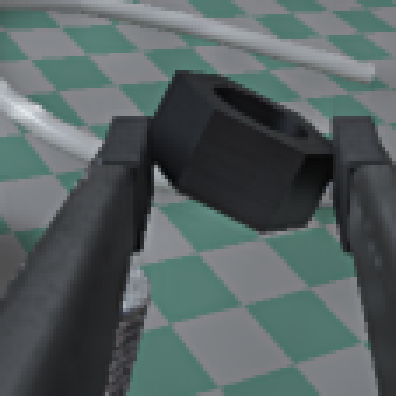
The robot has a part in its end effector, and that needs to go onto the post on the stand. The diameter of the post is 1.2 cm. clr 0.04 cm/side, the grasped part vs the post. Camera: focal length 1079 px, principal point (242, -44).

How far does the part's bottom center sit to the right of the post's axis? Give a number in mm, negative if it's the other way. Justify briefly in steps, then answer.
Bottom at (222, 187), post at (105, 281)
Gap along the axis ≈ 15.8 mm
Pushed straight on, it lands at (193, 296)
Its miss has a component of 89.5 px to the right
Scale that way ≈ 8.19 px/mm
Offset = 89.5 / 8.19 = 10.9 mm
So: 10.9
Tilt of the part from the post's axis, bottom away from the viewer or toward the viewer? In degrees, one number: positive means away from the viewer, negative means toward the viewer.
-14
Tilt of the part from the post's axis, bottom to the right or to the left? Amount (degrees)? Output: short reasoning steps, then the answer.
Bottom at (222, 187)
10 mm back along its center line: (260, 112)
If it were straight, that would be at (241, 113)
The difference has a component of 19.3 px to the right
At about 8.62 px/mm, that's 19.3 / 8.62 = 2.2 mm
Its tail end leans asin(2.2 / 10) = 13° that way, so its bottom points to the left
So: left, 13 degrees
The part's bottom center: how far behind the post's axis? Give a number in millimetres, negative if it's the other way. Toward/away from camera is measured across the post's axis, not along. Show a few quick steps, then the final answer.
Bottom at (222, 187), post at (105, 281)
Gap along the axis ≈ 15.8 mm
Pushed straight on, it lands at (193, 296)
Its miss has a component of 6.4 px away from the viewer
Scale that way ≈ 5.17 px/mm
Offset = 6.4 / 5.17 = 1.2 mm
So: 1.2
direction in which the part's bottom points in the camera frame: [-0.45, 0.89, 0.08]
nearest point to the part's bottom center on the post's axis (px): (130, 171)
